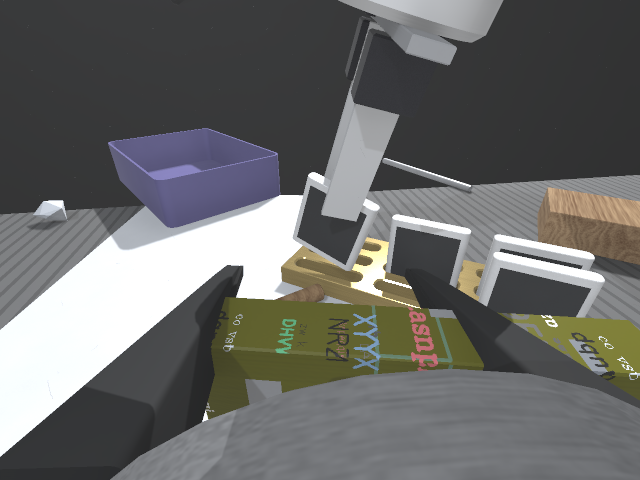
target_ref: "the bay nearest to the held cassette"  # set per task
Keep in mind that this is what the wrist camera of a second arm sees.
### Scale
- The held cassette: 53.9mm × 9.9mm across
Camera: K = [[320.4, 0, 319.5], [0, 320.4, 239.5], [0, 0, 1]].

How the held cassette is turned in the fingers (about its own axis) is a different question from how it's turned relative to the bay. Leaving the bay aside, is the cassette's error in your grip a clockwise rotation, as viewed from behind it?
Yes
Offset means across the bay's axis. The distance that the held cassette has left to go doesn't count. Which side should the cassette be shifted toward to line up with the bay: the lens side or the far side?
the lens side
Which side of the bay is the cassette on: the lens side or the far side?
the far side
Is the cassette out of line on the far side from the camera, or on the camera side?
On the far side from the camera, 2 mm.
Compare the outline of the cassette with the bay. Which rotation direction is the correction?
Counterclockwise
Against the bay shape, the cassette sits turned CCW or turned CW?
CW
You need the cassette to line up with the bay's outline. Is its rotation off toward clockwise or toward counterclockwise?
It's off toward clockwise.
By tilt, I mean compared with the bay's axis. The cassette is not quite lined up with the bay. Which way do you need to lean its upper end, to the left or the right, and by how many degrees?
To the left, 14°
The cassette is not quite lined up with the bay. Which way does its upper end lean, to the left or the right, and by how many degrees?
To the right, 14°
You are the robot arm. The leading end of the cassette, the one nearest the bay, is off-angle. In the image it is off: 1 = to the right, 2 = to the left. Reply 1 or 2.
2
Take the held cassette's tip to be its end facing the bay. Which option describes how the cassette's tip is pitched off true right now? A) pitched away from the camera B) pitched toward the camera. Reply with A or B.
A
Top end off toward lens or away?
toward
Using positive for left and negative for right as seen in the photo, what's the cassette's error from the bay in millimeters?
+4 mm
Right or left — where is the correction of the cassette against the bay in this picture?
Right
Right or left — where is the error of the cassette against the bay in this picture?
Left
